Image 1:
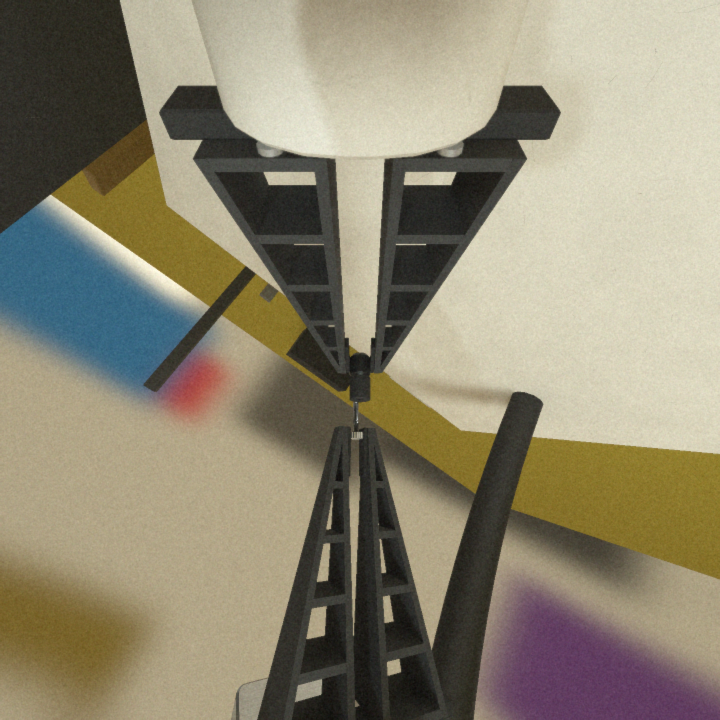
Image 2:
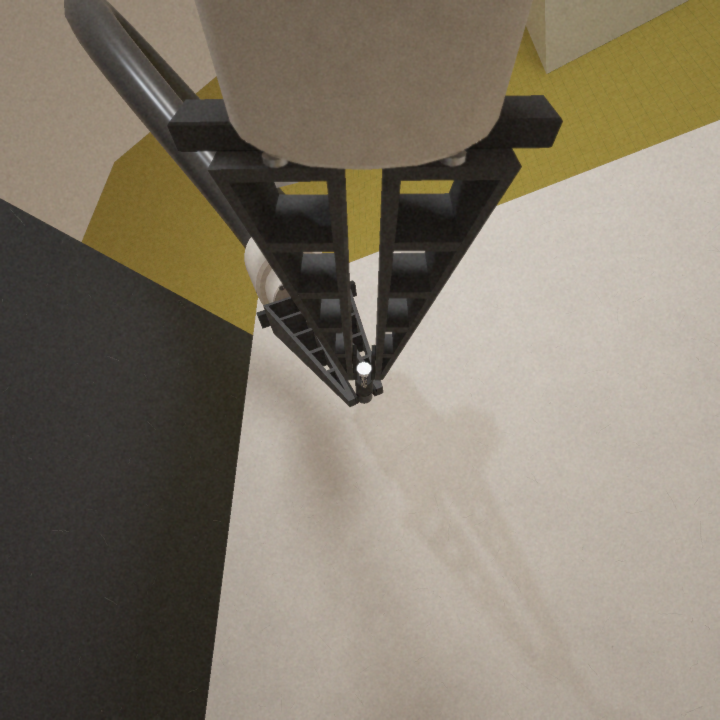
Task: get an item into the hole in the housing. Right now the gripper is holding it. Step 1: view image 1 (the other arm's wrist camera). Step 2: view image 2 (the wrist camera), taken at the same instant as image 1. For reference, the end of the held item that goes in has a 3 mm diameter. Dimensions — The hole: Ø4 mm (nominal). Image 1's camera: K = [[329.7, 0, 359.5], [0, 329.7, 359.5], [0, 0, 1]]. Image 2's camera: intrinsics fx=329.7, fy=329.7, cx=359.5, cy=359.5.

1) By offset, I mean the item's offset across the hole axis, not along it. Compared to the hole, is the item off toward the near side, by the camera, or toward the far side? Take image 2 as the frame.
Toward the near side, 5.0 mm.
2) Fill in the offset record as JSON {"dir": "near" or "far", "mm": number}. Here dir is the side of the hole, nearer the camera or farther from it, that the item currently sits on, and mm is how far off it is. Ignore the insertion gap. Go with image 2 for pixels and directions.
{"dir": "near", "mm": 5.0}
